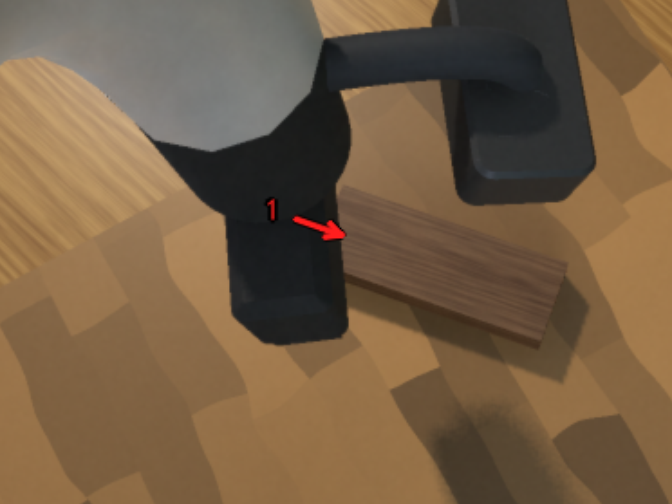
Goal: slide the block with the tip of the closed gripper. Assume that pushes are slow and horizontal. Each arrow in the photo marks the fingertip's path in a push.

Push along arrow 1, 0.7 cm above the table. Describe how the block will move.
It slides along with almost no turn.
